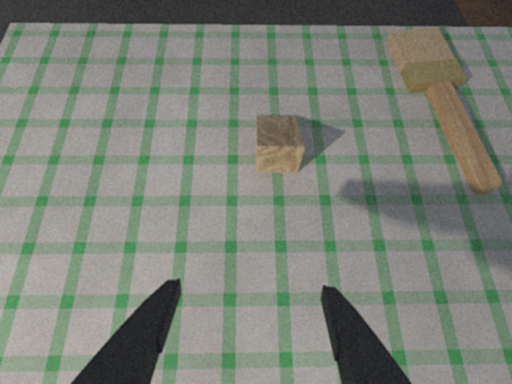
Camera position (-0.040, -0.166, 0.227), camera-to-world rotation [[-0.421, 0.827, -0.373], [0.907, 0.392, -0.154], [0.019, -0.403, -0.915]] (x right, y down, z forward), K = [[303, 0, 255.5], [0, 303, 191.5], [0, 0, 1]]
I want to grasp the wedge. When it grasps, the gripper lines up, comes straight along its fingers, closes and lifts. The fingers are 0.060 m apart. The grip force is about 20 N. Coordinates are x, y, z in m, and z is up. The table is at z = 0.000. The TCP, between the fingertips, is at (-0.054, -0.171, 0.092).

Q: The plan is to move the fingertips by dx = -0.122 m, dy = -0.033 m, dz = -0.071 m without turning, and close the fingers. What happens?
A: It's held firmly, and lifts cleanly.

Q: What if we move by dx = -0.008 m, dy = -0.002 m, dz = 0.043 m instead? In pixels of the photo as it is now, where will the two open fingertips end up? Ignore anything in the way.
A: (159, 242) and (354, 250)

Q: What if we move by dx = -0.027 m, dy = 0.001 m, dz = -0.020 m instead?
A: (217, 241) and (332, 247)

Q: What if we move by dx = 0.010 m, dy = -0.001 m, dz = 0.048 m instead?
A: (122, 296) and (342, 305)

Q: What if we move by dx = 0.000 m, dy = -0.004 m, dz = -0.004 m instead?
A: (174, 282) and (309, 288)
